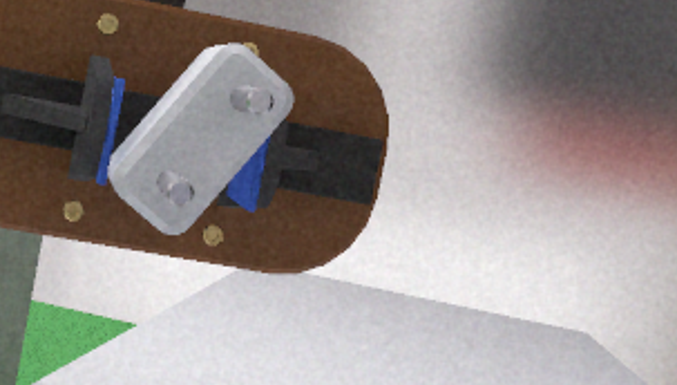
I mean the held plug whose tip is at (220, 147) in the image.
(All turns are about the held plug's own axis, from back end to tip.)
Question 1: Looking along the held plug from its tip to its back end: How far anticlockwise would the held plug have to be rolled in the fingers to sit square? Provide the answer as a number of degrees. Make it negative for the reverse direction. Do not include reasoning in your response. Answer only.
+31
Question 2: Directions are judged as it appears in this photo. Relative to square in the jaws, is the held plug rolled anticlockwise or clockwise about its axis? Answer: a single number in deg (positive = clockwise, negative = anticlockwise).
+31
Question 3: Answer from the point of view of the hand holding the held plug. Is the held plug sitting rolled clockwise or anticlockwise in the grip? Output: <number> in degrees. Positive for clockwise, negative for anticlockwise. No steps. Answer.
-31
